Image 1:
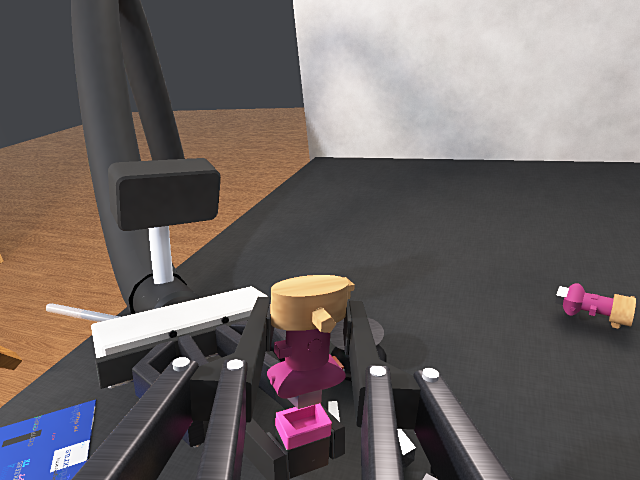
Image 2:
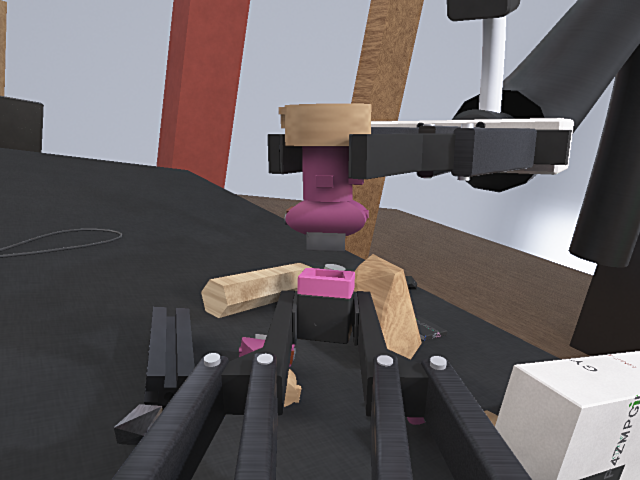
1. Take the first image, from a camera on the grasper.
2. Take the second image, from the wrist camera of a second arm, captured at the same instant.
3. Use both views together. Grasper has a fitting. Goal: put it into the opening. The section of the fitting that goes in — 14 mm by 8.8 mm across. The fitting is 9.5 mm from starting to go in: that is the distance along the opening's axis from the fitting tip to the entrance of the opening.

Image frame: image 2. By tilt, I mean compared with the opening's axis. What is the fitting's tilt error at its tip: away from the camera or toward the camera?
The tip is off by 4° away from the camera.
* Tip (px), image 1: (305, 399)
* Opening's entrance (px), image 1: (303, 417)
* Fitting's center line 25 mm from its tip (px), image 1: (307, 345)
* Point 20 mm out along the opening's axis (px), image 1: (305, 379)
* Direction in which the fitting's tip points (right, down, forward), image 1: [-0.06, 0.94, 0.34]
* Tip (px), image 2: (327, 248)
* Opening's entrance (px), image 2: (327, 273)
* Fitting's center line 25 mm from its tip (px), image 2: (327, 180)
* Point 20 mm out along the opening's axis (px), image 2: (329, 220)
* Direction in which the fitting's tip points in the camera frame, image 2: [0.00, 0.97, 0.24]
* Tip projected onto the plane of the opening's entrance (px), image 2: (326, 273)
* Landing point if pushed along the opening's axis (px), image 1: (304, 417)
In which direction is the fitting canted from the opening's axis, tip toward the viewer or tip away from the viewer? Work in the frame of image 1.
Toward
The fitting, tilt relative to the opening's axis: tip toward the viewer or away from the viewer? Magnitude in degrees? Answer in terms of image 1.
4° toward
